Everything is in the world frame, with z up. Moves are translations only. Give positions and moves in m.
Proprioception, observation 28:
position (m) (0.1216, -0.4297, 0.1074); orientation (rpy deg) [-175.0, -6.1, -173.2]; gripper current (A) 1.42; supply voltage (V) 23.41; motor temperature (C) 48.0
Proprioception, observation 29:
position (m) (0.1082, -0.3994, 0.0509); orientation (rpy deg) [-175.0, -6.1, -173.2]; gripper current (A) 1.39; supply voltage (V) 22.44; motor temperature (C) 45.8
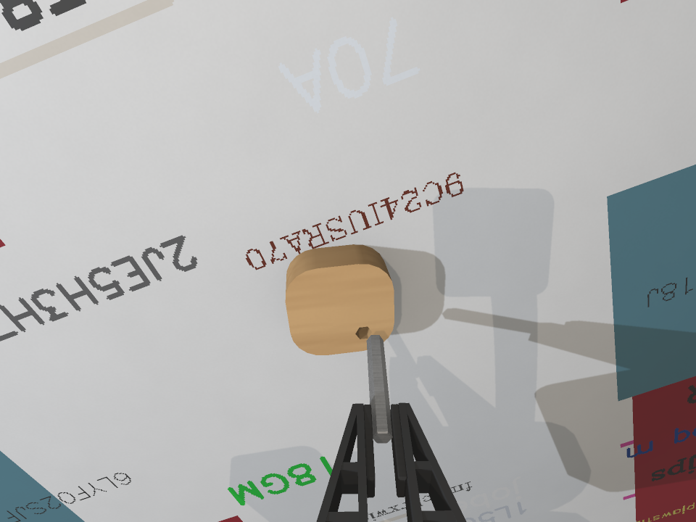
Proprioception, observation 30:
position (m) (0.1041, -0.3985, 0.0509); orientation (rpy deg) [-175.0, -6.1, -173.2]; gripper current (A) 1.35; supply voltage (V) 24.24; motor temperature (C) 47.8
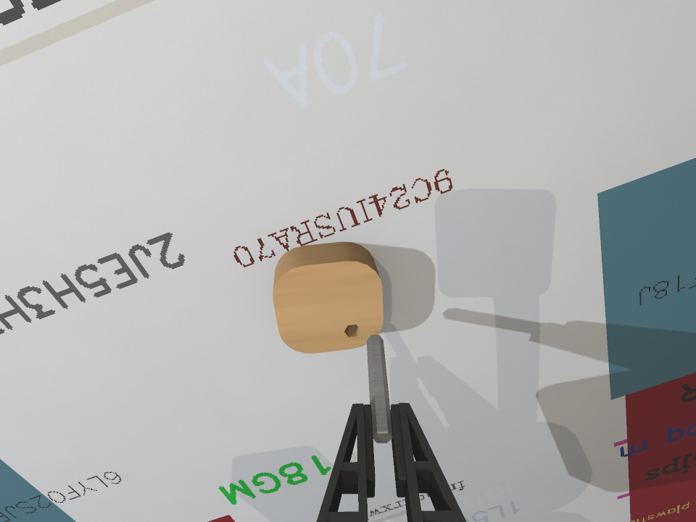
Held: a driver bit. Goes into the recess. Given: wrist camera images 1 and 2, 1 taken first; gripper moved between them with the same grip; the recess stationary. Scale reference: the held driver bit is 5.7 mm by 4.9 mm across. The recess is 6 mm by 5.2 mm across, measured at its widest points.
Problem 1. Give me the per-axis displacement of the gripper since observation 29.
(-0.0041, 0.0009, 0.0000)

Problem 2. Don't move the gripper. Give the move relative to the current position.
(0.0000, 0.0000, 0.0000)
